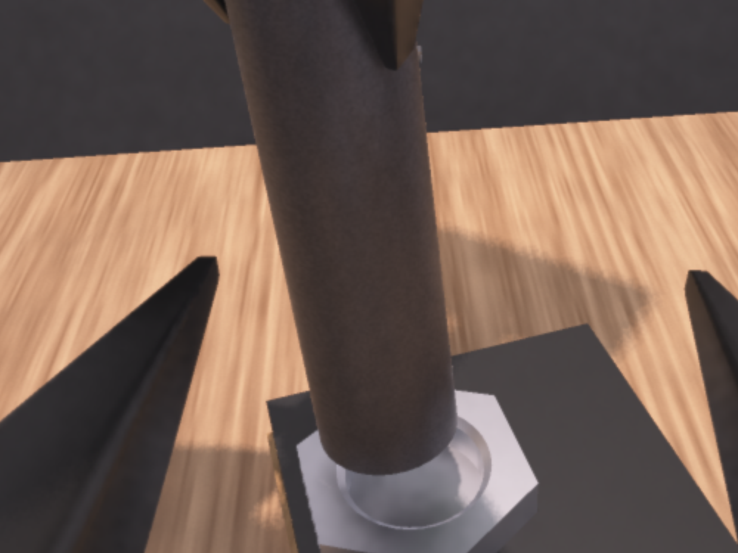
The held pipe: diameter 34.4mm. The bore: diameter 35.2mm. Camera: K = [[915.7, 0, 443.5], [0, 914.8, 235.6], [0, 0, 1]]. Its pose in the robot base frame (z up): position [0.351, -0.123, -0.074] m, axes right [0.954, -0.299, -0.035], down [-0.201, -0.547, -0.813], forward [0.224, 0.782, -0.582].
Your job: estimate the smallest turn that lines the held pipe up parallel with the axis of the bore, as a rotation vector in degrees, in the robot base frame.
[5, 2, 0]

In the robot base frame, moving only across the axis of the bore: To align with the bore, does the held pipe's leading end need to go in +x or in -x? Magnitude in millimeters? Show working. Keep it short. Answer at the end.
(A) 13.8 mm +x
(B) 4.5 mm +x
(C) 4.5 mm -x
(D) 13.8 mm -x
Move right ≈ 5.4 mm, along [0.98, -0.20, 0.00]
Move away from the camera ≈ -3.8 mm, along [0.20, 0.98, 0.00]
x: 5.4 × 0.98 + -3.8 × 0.2 = 4.5 mm
Answer: B

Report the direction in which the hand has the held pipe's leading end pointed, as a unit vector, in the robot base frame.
[0.03, -0.09, -1.00]

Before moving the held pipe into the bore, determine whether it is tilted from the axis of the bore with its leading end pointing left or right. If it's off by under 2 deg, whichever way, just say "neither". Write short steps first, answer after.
Leading end at (388, 423)
50 mm back along its center line: (361, 254)
If it were straight, that would be at (372, 263)
The difference has a component of 10.8 px left
At about 4.6 px/mm, that's 10.8 / 4.6 = 2.3 mm
Its tail end leans asin(2.3 / 50) = 3° that way, so its leading end points right
Answer: Right

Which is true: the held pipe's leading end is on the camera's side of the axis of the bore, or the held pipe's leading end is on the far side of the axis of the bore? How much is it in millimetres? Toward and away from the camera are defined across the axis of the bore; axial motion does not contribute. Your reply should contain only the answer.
3.8 mm to the far side

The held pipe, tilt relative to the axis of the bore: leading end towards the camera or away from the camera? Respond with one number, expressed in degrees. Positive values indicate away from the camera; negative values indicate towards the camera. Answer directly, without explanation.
-5

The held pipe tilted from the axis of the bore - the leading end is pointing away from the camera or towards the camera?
Towards

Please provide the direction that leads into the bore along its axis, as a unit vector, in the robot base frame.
[0.00, 0.00, -1.00]

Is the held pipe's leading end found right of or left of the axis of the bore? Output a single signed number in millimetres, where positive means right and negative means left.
-5.4

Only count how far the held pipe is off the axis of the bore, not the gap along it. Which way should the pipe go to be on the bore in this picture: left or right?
right

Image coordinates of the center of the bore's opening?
(414, 464)

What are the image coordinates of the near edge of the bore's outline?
(419, 521)

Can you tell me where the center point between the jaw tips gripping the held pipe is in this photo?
(317, 39)

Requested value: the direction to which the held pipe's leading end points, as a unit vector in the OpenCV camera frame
[0.09, 0.85, 0.51]

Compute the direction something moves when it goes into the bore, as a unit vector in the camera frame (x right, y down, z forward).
[0.03, 0.81, 0.58]

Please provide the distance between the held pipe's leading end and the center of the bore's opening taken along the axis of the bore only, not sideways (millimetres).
11.3

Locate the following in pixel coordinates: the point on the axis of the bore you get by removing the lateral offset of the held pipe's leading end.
(411, 433)
